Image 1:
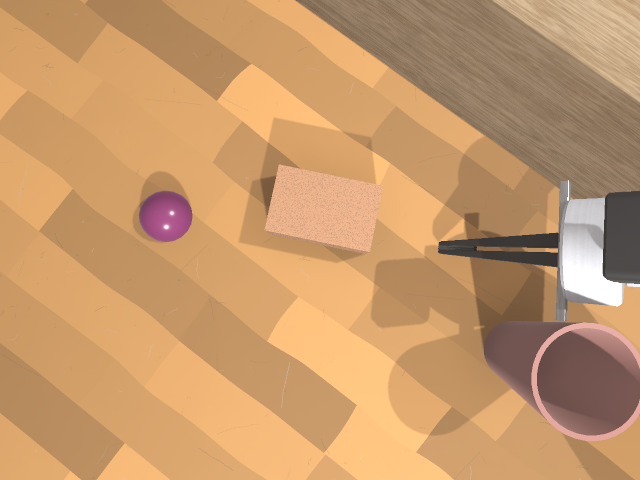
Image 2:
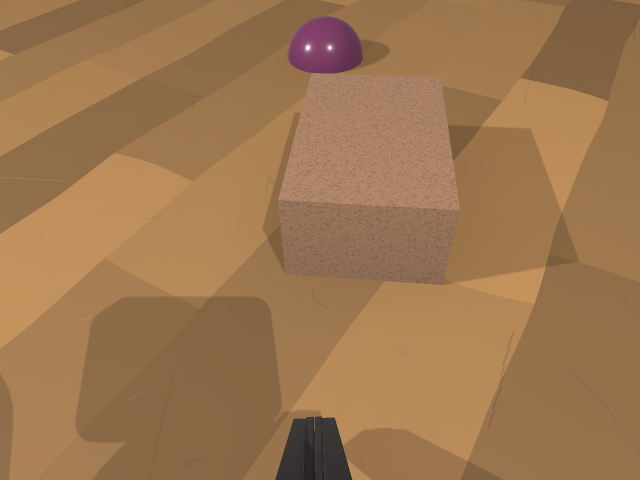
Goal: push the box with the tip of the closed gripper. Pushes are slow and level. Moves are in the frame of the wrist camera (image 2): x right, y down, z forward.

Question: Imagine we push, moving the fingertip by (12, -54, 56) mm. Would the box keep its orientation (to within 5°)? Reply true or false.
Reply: true

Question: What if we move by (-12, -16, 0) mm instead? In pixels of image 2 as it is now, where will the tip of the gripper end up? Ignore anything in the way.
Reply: (267, 368)

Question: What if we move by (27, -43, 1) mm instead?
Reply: (416, 265)

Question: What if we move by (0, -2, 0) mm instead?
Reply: (314, 423)
